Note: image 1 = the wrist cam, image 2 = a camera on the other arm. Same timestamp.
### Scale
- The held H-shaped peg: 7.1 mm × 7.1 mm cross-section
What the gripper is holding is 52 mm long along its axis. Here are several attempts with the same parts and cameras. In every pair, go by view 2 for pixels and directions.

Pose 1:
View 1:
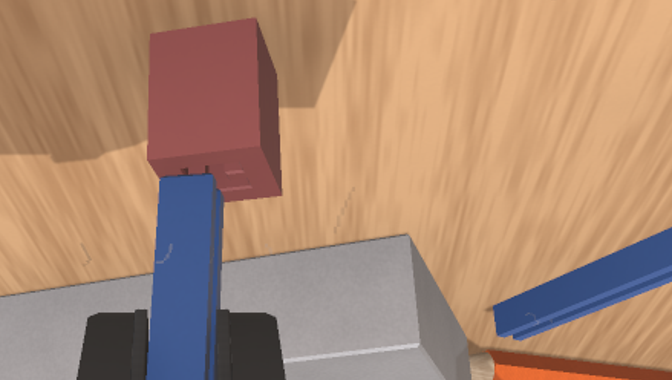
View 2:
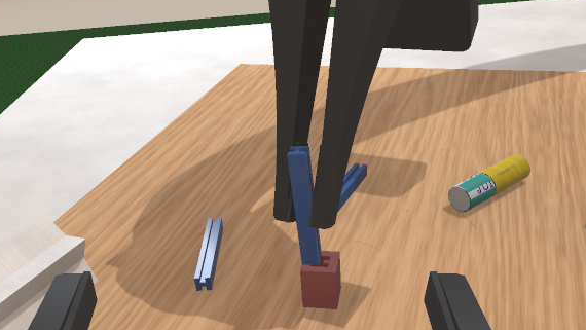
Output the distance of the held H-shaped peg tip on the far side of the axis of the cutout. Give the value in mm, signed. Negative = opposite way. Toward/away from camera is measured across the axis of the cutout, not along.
0.3
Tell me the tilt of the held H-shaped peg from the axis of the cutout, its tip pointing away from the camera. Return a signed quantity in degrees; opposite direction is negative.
-0.4
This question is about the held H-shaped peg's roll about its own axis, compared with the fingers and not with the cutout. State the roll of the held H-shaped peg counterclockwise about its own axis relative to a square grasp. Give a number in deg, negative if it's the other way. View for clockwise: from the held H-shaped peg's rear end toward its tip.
13.1
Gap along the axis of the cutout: 0.3 mm

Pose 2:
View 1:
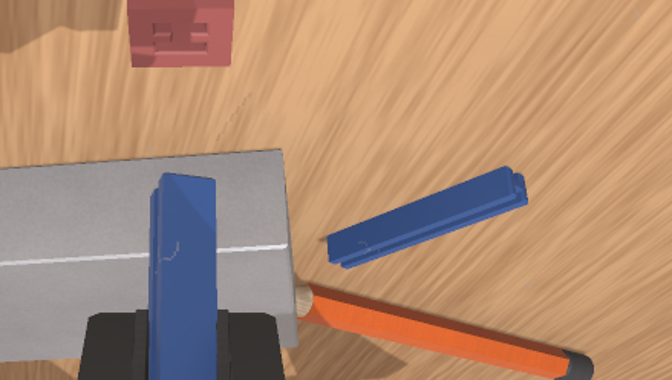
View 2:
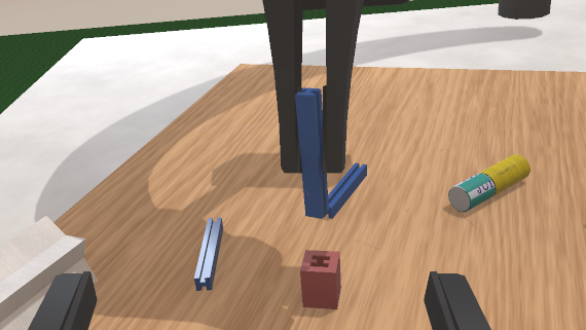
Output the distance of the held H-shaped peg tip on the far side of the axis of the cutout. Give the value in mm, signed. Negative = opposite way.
0.1
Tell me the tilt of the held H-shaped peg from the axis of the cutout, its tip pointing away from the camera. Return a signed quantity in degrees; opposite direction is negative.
-0.2
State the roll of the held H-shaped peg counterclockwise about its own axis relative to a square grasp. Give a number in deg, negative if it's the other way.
-15.3
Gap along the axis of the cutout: 23.3 mm

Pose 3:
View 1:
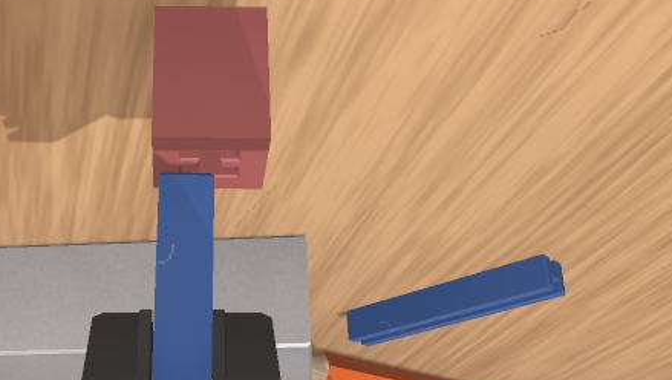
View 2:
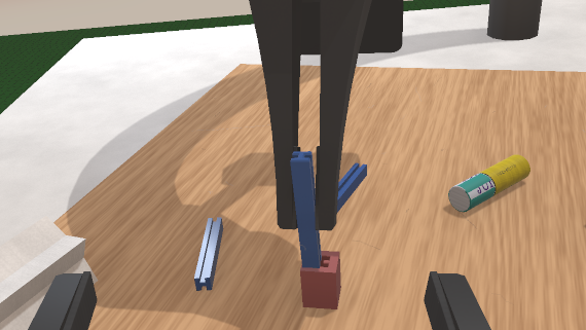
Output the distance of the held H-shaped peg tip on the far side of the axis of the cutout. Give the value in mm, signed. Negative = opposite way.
-2.5
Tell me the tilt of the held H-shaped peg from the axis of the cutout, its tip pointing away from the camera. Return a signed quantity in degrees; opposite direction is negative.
3.6
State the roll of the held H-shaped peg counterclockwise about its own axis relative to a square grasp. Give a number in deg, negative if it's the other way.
0.1
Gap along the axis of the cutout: 1.0 mm
